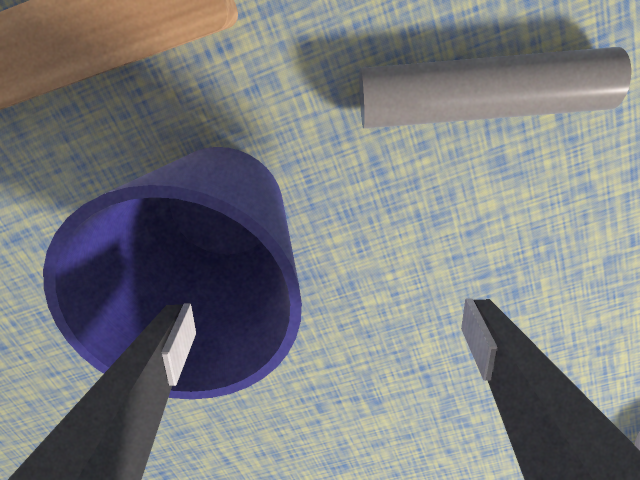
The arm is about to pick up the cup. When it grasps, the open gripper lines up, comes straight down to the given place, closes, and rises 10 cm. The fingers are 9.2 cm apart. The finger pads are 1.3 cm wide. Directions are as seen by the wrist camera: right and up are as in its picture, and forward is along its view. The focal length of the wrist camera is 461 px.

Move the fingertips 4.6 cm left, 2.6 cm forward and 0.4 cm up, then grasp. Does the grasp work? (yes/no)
yes

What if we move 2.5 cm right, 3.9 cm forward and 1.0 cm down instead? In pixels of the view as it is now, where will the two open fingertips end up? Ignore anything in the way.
(277, 327) and (494, 323)

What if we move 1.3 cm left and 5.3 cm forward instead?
(197, 298) and (398, 294)
